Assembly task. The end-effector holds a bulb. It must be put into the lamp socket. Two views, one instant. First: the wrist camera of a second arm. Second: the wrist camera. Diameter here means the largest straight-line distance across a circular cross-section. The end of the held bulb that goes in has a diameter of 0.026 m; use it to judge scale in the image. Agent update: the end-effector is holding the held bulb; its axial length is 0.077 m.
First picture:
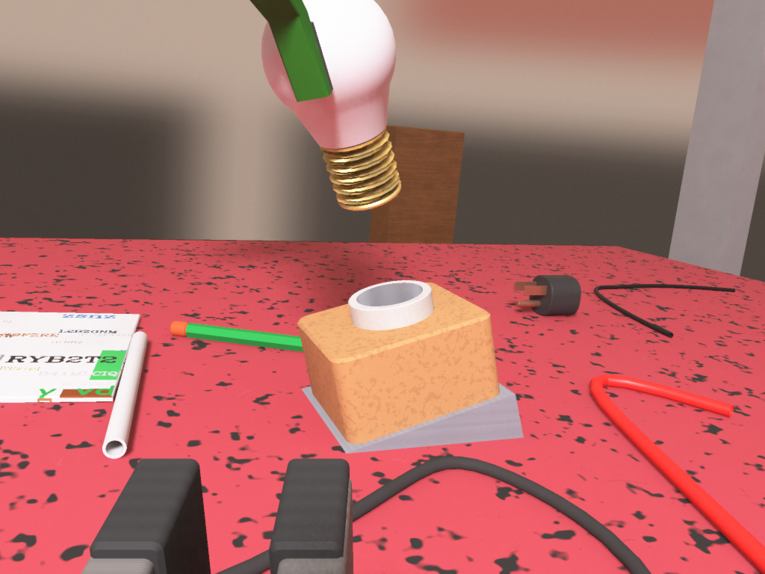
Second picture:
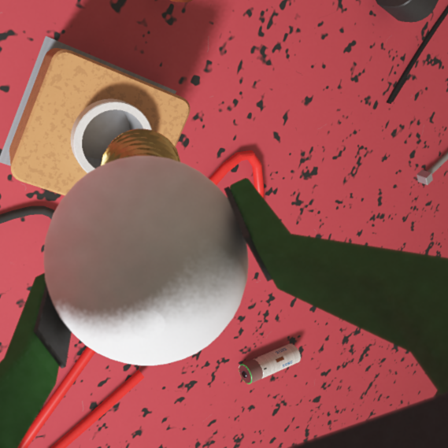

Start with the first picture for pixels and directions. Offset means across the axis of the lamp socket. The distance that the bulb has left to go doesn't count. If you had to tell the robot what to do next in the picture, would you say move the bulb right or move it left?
I'd say move it right.
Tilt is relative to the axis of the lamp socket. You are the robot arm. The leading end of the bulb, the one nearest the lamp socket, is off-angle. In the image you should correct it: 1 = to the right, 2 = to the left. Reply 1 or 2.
2
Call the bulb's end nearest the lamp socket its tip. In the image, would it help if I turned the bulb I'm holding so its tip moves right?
No
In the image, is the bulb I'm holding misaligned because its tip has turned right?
Yes
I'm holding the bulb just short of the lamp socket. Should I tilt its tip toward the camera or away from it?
Toward the camera.
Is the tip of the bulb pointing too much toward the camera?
No
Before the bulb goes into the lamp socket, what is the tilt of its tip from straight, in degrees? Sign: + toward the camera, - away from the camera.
-16°
